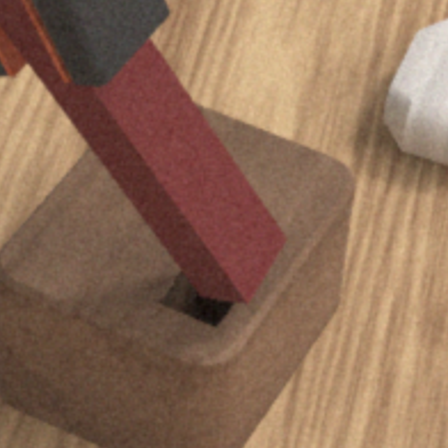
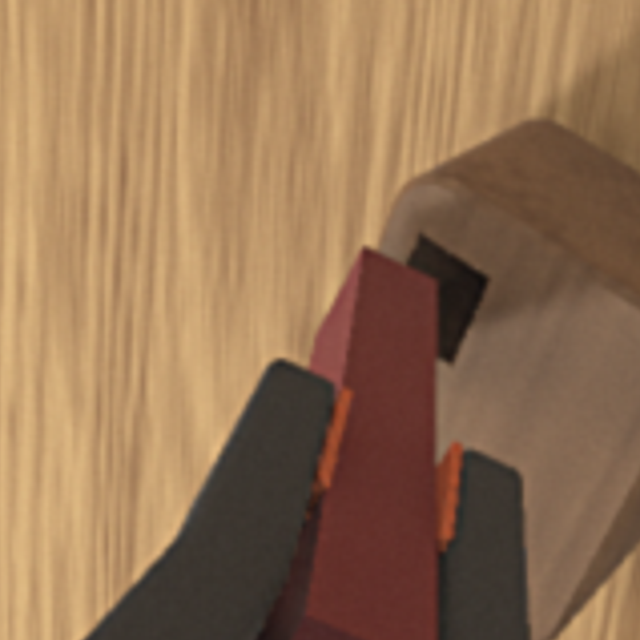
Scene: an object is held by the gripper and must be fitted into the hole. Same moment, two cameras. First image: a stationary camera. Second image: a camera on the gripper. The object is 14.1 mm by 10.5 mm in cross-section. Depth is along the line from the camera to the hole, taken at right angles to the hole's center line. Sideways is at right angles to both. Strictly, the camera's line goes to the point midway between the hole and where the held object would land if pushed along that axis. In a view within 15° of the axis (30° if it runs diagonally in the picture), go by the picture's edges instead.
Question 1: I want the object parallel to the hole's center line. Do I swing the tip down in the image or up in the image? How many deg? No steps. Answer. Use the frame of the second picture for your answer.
15 degrees down
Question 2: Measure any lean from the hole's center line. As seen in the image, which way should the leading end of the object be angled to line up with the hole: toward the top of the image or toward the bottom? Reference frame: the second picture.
bottom
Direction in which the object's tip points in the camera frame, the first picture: [0.39, 0.63, 0.67]
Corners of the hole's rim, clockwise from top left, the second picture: (419, 234), (489, 278), (451, 366), (384, 322)
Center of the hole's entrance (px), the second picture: (435, 301)
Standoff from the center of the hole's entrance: 5.4 mm
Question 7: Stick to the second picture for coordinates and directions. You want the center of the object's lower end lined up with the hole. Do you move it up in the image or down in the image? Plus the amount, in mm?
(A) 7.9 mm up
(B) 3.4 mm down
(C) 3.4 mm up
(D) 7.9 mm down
B
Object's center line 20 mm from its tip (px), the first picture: (190, 191)
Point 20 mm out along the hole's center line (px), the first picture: (213, 202)
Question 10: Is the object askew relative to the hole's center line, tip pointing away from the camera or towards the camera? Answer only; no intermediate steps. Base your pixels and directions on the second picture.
Away
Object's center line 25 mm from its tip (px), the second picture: (367, 378)
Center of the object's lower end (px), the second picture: (375, 308)
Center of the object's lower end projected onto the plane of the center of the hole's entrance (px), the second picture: (397, 294)
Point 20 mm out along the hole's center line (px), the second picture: (353, 355)
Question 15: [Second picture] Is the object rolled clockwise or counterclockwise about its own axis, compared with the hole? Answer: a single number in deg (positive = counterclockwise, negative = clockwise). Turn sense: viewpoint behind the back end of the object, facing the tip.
-4
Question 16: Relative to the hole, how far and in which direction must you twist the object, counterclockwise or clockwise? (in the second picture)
Twist it 4° counterclockwise.
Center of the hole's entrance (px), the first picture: (207, 287)
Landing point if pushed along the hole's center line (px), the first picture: (242, 289)
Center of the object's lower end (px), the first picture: (244, 267)
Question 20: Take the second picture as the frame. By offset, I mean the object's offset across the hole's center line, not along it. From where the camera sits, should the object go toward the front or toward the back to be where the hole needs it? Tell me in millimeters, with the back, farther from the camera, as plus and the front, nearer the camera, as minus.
-4.8 mm
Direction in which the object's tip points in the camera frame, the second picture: [-0.06, -0.36, 0.93]
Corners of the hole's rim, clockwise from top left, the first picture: (199, 249), (255, 272), (216, 326), (158, 302)
